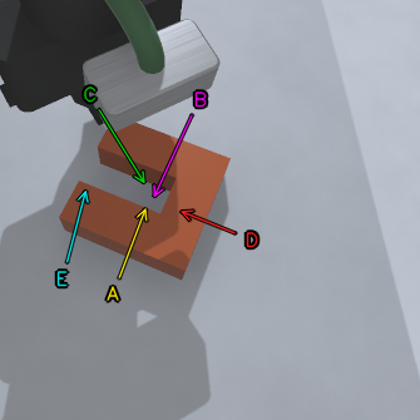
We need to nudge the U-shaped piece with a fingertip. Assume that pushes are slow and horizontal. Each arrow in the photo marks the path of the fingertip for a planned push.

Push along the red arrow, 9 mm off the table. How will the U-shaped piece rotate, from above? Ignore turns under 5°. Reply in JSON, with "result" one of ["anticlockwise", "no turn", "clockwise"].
{"result": "no turn"}
